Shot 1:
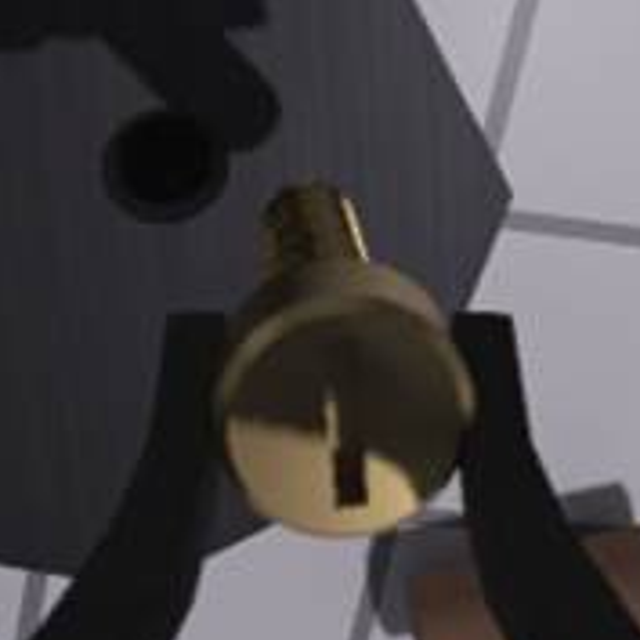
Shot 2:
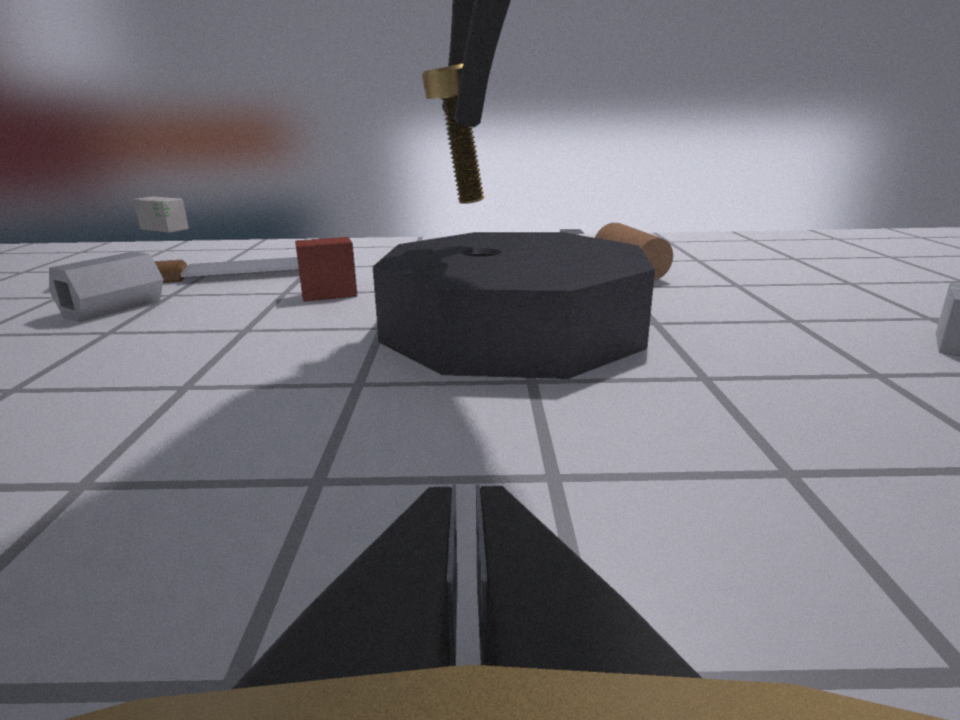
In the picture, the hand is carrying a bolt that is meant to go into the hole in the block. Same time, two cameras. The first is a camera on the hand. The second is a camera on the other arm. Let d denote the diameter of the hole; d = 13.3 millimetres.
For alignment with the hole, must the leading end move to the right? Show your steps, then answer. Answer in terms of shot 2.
Leading end at (471, 200), hole at (481, 252)
Gap along the axis ≈ 19.4 mm
Pushed straight in, it lands at (472, 244)
Its miss has a component of 8.9 px to the left
Scale that way ≈ 2.29 px/mm
Offset = 8.9 / 2.29 = 3.9 mm
So: Yes
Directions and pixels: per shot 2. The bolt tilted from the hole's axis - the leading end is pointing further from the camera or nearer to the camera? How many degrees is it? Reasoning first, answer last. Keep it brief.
If it were straight, the bolt would be seen about 83° from end-on
It's seen about 78° from end-on
Its tail end leans 83 - 78 = 5° nearer to the camera, so its leading end points further from the camera
So: Further, 5°
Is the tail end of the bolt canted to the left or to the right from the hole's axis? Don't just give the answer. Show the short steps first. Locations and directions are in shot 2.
Leading end at (471, 200)
50 mm back along its center line: (450, 76)
If it were straight, that would be at (469, 74)
The difference has a component of 18.3 px to the left
At about 2.48 px/mm, that's 18.3 / 2.48 = 7.4 mm
Its tail end leans asin(7.4 / 50) = 9° that way, so its leading end points to the right
So: Left
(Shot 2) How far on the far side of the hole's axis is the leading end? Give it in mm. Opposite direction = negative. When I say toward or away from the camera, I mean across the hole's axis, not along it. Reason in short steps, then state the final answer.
Shot 2: leading end at (471, 200), hole at (481, 252)
Shot 1: leading end at (305, 224), hole at (165, 167)
Let g be the gap along the axis, d the offset away from shot 2's camera, and s the offset to the right in shot 2
s ≈ -3.9 mm
In shot 2 it looks 22.3 mm out along the axis: 0.98 g + 0.21 d = 22.3
In shot 1 it looks 16.7 mm across the axis (right is positive): 0.97 d - 0.23 s = 16.7
Solving: g = 19.3 mm, d = 16.3 mm
So: 16.3
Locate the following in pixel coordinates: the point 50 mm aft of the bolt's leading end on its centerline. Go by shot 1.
(342, 406)
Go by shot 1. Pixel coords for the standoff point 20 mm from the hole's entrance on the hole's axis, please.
(169, 238)
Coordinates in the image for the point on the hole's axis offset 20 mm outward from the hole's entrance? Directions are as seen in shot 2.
(480, 204)
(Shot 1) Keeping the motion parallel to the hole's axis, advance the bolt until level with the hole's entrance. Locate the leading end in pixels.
(288, 157)
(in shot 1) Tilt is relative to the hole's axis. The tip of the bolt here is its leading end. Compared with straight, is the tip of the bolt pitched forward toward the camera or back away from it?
The tip is pitched back away from the camera.
